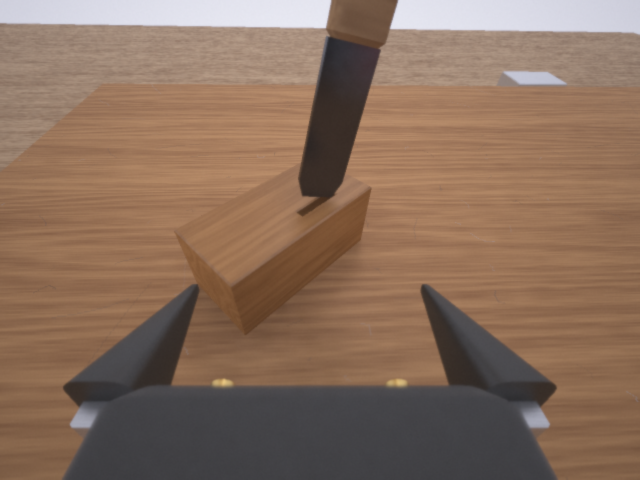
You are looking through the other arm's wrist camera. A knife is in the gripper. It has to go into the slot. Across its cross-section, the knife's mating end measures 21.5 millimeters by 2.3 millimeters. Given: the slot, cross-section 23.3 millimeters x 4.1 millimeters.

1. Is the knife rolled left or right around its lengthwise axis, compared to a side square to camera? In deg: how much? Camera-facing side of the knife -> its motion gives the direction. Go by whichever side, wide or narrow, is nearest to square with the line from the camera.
right, 26.2°
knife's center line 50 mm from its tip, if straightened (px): [322, 83]
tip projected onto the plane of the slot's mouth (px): [316, 202]
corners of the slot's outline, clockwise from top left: [296, 211], [329, 190], [335, 193], [302, 215]
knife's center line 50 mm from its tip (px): [345, 79]
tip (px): [316, 196]
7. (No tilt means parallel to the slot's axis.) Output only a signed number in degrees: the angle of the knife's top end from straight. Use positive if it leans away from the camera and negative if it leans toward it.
12.1
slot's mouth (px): [316, 202]
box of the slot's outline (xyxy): [296, 190, 335, 215]
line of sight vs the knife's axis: 64.3°
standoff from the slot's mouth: 4 mm
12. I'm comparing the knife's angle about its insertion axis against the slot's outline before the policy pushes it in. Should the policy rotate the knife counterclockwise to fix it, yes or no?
Yes.
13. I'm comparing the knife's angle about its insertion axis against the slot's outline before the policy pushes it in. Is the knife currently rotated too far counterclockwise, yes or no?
No.
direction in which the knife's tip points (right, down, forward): [-0.20, 0.80, 0.57]
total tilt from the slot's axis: 15.7°
